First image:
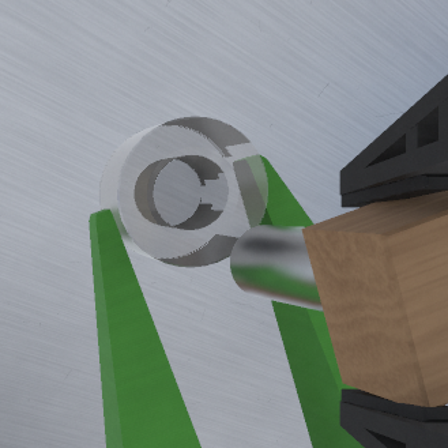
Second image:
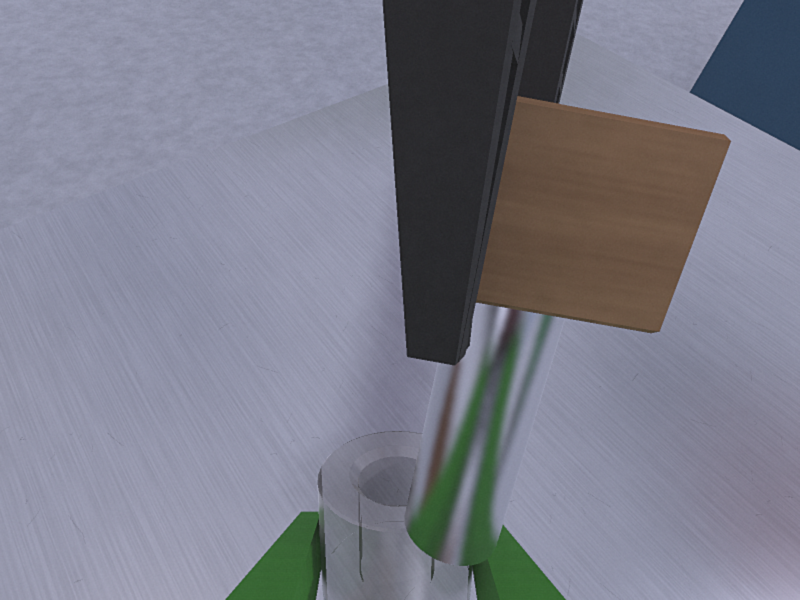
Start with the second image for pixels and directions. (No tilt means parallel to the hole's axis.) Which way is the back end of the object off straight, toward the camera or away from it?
Toward the camera, by 3°.

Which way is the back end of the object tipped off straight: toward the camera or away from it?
The back end is tipped toward the camera.

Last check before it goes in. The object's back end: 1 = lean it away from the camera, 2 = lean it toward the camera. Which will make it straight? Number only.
1

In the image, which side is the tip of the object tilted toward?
Left

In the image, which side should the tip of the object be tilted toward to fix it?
Right

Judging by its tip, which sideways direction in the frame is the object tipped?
Left

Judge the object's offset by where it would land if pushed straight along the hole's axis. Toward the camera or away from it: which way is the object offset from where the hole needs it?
Toward

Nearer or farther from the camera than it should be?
nearer

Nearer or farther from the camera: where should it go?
farther

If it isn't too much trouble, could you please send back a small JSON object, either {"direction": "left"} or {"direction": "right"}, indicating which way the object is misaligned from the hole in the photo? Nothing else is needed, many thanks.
{"direction": "right"}

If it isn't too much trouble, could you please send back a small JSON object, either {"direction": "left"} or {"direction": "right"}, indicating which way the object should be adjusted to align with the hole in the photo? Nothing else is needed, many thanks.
{"direction": "left"}
